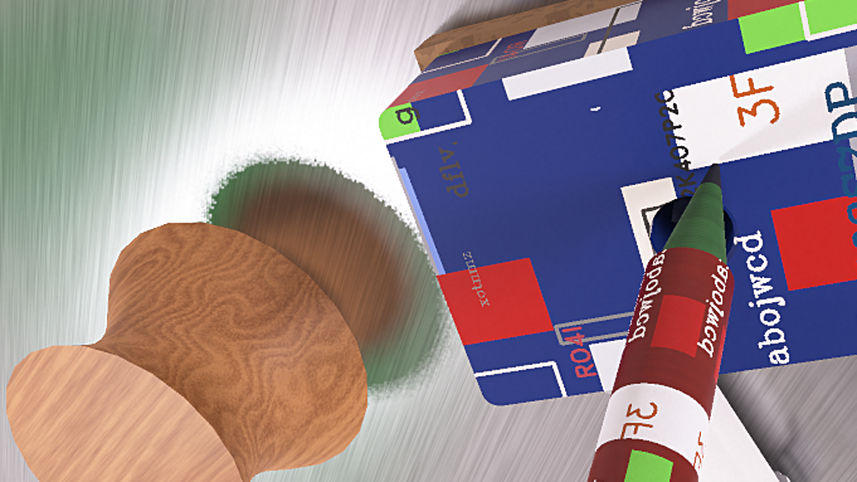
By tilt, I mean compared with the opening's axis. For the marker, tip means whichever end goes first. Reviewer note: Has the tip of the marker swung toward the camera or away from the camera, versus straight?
The tip has swung 18° toward the camera.

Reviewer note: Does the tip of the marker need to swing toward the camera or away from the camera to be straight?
The tip needs to swing 18° away from the camera.

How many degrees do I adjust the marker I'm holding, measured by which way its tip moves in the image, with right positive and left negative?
-7°

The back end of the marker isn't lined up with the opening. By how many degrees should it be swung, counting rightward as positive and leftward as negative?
+7°

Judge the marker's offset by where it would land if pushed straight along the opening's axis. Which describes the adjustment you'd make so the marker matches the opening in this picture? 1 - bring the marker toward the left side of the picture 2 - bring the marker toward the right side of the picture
1

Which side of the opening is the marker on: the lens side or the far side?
the lens side
